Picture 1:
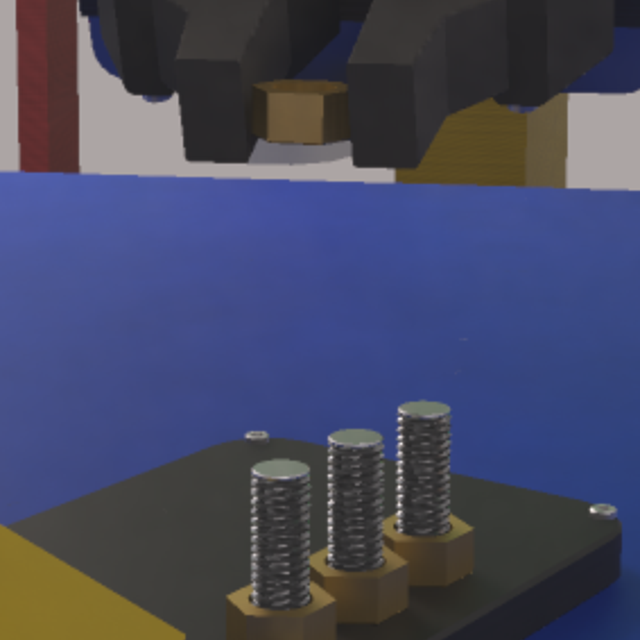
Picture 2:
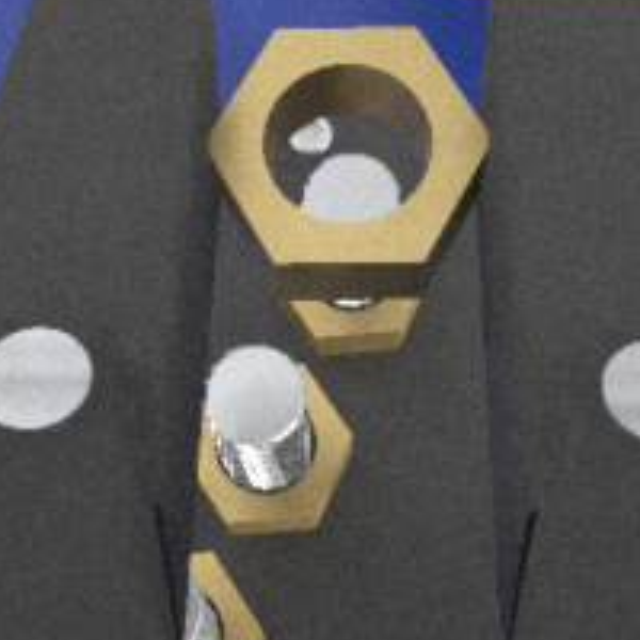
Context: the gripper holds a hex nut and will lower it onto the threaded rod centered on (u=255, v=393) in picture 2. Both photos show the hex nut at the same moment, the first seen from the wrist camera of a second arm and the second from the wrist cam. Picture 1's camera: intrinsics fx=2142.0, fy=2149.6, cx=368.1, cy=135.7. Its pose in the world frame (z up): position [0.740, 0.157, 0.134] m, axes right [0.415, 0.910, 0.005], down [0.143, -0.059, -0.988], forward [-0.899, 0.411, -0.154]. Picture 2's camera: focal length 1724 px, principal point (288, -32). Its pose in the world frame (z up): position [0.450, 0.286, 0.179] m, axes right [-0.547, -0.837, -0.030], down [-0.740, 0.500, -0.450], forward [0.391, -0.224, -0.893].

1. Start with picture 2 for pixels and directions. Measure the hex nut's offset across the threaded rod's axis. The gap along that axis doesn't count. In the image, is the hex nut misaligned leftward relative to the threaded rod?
No
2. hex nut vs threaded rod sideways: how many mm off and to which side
7.1 mm, right
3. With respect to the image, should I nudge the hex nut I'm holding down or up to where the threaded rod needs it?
down
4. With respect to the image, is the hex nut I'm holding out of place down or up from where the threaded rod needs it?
up
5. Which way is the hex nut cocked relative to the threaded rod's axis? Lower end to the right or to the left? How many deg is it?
1 deg right
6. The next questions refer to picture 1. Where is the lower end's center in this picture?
(303, 136)
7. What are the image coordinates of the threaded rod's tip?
(355, 436)
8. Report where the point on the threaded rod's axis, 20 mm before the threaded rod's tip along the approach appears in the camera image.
(356, 295)
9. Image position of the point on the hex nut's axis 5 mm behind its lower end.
(304, 100)
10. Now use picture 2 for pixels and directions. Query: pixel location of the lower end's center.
(349, 187)
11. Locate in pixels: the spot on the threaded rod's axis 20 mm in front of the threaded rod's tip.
(241, 323)
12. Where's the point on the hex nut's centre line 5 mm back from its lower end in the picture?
(348, 154)
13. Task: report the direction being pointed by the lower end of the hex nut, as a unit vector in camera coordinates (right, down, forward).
[0.05, 0.46, 0.89]
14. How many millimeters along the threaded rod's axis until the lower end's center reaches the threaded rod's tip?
42.0 mm
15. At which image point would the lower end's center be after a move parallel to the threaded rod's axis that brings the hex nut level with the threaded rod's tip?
(348, 371)
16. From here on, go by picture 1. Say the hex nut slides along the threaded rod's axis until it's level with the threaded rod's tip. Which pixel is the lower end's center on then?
(303, 437)
